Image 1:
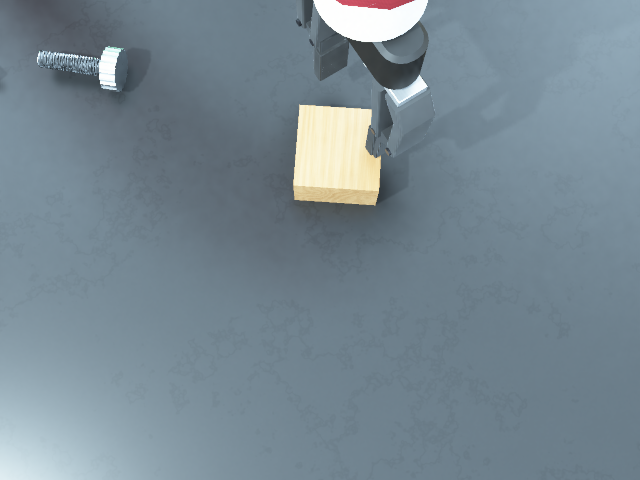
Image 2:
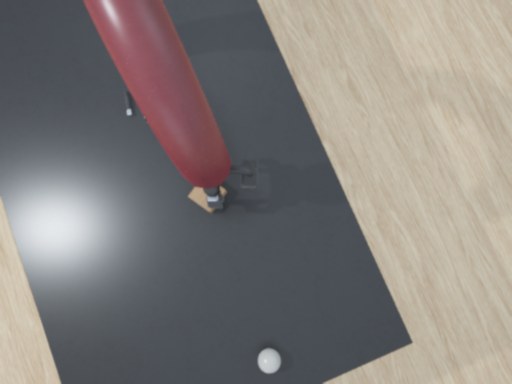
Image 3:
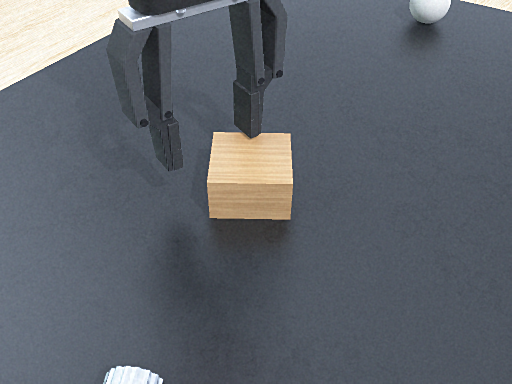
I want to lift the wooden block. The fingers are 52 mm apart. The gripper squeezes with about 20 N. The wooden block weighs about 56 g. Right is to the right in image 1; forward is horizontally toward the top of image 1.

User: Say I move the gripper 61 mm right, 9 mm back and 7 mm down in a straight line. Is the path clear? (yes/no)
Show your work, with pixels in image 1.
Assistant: Path of the gripper's tip: [356, 105] to [450, 122]
Height above the table: 34 mm to 27 mm
Nothing is in the way.
Answer: yes
